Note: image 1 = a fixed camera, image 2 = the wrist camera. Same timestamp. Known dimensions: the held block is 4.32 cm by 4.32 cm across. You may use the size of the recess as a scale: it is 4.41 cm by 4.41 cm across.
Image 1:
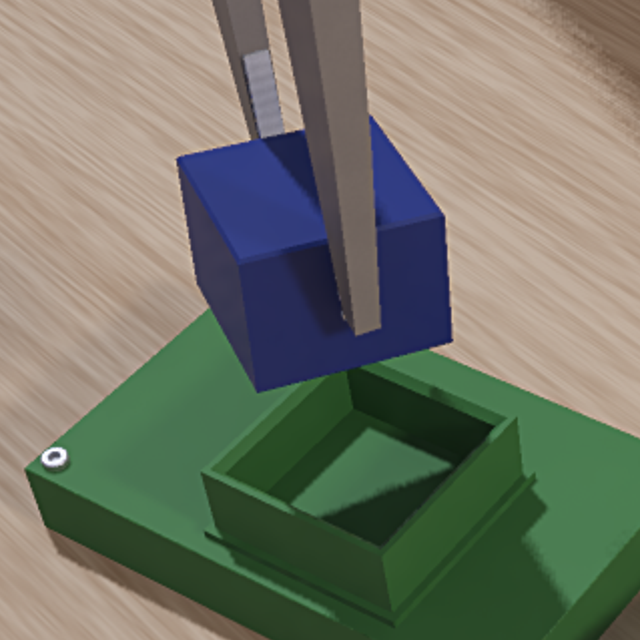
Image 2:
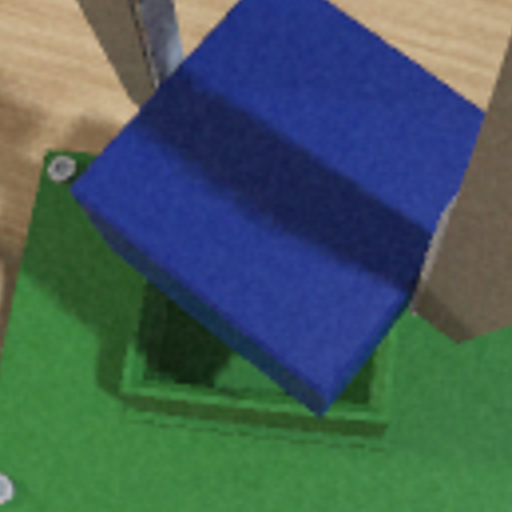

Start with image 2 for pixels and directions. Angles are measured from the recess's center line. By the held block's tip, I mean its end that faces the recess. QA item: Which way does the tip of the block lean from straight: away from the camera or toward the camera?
The tip leans 5.9° away from the camera.
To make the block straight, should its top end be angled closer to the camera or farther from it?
It should be angled farther from the camera.
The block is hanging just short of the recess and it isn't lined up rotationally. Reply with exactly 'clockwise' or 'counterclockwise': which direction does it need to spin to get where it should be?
counterclockwise
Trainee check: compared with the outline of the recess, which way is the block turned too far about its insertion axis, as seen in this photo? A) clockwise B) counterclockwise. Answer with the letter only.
A
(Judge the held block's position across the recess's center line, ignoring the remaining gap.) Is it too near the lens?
Yes
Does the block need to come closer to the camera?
No.
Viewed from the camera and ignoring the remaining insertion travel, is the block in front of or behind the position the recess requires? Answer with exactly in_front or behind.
in_front
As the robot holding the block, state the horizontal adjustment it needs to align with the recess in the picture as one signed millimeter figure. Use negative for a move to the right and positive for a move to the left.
+6 mm
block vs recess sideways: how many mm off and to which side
6 mm, right
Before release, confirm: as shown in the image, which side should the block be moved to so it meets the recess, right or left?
Left
